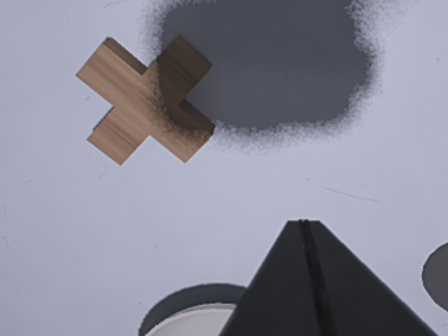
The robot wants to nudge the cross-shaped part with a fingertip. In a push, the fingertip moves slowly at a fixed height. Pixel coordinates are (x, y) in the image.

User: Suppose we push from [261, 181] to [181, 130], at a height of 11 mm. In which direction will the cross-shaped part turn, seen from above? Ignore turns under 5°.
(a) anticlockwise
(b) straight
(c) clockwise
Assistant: b
